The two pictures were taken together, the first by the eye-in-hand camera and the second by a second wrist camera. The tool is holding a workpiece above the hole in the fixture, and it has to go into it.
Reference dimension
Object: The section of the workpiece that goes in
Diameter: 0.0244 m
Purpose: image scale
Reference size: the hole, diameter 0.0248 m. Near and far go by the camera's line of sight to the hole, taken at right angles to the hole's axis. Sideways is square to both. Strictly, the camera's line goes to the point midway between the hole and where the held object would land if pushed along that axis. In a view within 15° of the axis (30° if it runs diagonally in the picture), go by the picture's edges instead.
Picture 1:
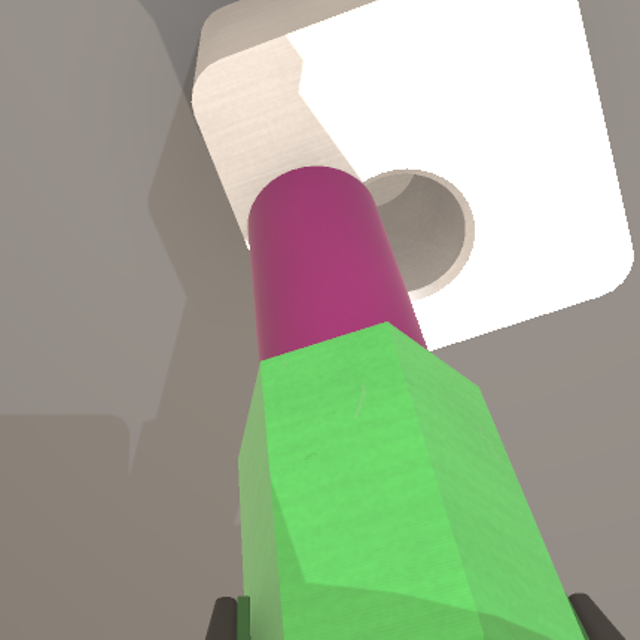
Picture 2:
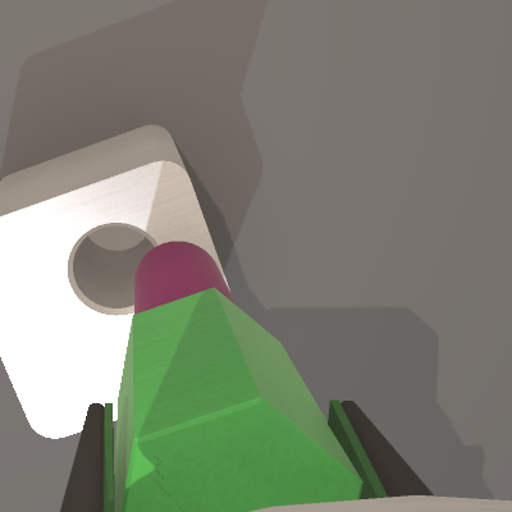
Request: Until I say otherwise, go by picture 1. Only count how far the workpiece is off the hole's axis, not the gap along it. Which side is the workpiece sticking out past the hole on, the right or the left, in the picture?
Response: left

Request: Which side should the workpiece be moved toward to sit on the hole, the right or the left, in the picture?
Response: right

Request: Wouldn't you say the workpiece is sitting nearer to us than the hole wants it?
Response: Yes

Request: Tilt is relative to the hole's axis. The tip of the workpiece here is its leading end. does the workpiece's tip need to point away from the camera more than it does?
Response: yes

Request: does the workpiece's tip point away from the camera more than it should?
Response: no
